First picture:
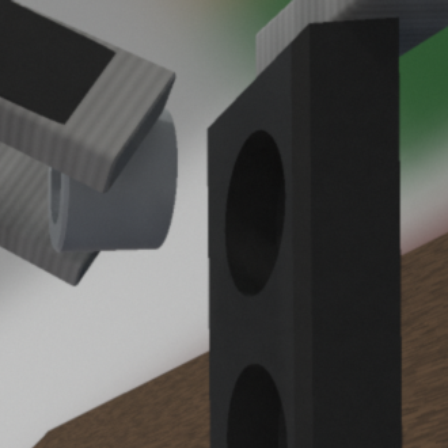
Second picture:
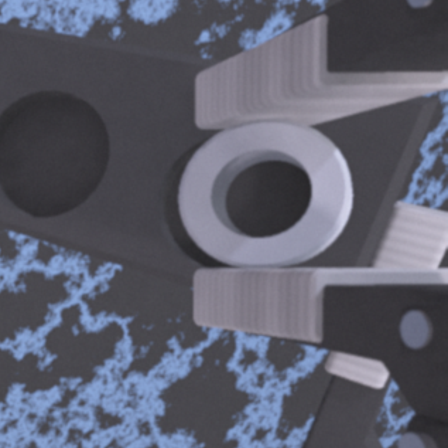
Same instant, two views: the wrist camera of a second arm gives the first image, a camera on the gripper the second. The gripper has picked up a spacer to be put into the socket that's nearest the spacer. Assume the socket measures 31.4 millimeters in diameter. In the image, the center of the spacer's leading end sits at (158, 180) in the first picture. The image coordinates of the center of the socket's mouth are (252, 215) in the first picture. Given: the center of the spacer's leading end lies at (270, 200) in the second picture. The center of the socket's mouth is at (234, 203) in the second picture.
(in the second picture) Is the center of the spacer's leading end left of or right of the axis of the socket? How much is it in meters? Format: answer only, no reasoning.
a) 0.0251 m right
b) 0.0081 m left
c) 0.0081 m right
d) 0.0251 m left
c
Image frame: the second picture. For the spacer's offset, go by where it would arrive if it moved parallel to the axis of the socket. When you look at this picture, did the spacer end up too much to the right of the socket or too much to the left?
right
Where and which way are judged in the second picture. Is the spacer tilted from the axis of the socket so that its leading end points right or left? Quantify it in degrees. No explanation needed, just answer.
0°
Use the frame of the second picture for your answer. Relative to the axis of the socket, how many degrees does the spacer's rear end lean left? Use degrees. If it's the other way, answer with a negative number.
0
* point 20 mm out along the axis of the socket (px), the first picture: (144, 219)
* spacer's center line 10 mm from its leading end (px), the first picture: (106, 182)
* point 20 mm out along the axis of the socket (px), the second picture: (221, 197)
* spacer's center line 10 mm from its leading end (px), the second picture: (265, 197)
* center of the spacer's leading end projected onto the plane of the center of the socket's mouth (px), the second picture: (277, 204)
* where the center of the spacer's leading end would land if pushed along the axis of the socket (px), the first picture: (248, 176)
